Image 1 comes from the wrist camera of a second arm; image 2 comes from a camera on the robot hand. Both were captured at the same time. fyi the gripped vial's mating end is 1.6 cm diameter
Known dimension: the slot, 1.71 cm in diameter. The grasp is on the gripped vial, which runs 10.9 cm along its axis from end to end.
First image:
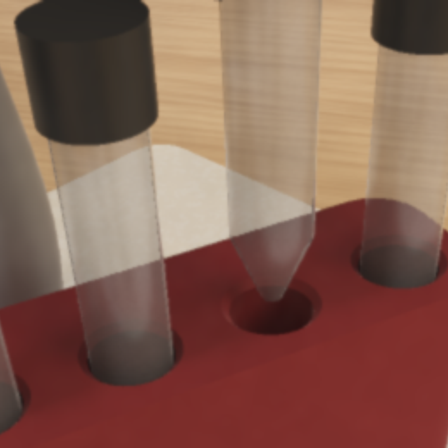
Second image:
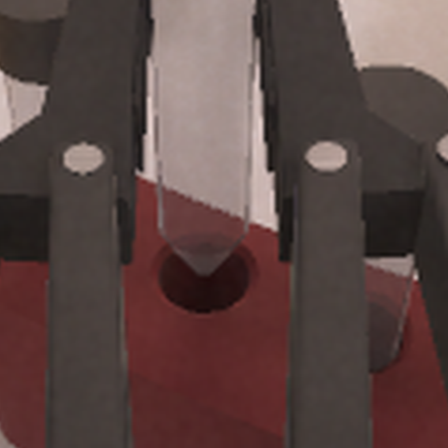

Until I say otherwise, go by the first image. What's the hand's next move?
It's lined up and straight, so slide it straight in.
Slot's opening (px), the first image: (271,303)
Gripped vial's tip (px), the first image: (271,295)
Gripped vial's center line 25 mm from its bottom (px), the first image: (271,179)
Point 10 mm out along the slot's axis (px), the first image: (271,260)
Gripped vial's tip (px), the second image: (204,266)
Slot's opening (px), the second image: (204,272)
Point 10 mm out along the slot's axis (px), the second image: (203,242)
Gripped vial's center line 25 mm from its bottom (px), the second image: (203,184)
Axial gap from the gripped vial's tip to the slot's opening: 1.9 mm
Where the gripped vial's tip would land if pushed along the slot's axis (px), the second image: (204,272)
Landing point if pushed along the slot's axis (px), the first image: (271,303)
